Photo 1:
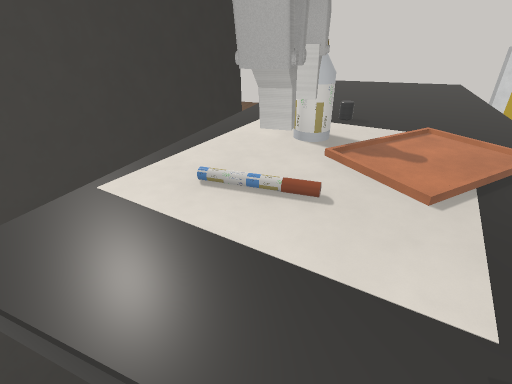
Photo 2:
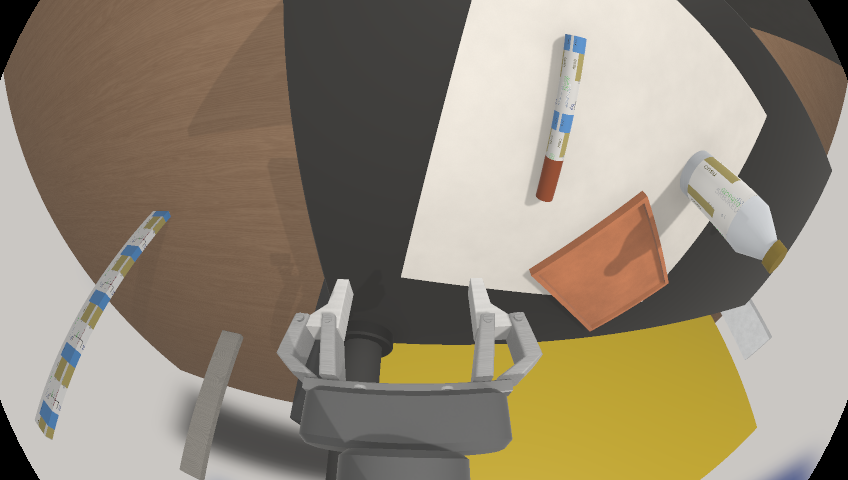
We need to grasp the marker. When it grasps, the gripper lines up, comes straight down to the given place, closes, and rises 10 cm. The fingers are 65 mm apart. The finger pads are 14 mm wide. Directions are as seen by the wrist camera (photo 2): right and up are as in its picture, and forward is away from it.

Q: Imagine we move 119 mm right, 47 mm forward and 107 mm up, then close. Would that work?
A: Yes
